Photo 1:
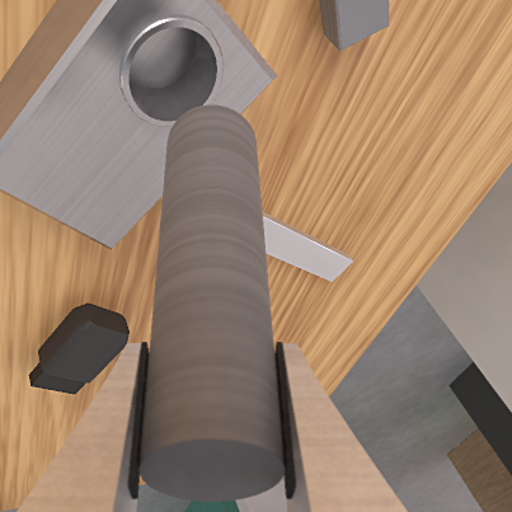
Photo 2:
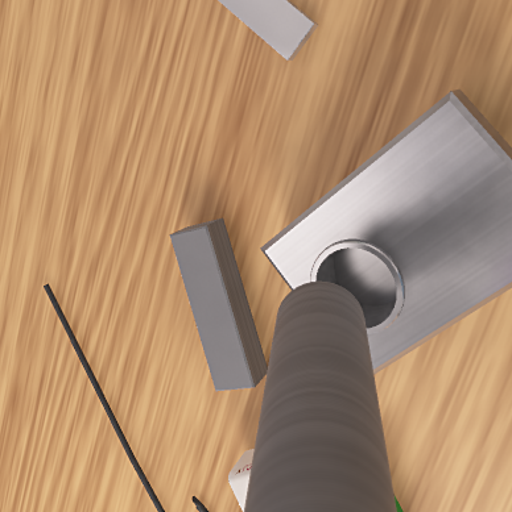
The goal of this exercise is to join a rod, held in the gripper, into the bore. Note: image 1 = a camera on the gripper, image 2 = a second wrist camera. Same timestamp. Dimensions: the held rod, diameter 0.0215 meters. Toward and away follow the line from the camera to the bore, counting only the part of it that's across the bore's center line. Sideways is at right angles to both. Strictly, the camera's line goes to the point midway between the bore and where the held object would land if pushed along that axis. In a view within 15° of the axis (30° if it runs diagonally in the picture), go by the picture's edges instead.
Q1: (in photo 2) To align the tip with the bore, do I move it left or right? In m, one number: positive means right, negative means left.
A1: 0.0003
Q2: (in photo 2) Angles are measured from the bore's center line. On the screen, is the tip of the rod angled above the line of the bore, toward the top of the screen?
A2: Yes
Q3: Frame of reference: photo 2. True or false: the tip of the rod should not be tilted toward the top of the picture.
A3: True
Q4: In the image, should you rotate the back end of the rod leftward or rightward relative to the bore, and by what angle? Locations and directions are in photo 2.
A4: Leftward, 19°
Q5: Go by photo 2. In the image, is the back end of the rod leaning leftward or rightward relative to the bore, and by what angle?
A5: Rightward, 19°
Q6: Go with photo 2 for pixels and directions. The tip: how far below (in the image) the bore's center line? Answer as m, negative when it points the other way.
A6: -0.0021
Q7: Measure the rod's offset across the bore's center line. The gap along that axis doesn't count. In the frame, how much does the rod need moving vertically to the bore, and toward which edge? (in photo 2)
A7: 2.1 mm, toward the bottom edge
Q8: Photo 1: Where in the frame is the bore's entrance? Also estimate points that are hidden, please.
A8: (173, 77)
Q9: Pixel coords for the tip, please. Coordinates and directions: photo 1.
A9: (211, 148)
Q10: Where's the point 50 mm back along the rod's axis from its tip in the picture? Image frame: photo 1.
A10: (211, 303)
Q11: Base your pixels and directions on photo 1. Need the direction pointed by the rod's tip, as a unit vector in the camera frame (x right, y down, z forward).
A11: [0.00, -0.81, 0.58]
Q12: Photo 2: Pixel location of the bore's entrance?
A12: (354, 288)
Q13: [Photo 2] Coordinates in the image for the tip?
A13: (320, 323)
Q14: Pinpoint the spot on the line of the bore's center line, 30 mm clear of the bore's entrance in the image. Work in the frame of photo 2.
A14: (321, 331)
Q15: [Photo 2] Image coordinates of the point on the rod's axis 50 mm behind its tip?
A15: (320, 476)
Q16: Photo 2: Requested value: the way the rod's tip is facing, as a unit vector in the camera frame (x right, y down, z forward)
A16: [0.07, -0.15, 0.99]
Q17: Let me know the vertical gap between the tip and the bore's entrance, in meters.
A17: 0.0299 m
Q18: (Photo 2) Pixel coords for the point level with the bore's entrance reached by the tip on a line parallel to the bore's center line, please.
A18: (354, 281)
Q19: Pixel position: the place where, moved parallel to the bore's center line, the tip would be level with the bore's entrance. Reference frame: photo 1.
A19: (175, 85)
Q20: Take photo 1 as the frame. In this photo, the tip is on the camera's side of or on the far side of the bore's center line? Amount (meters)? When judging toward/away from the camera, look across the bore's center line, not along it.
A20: Far side, 0.0020 m
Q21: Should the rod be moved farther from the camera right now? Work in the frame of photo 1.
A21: No
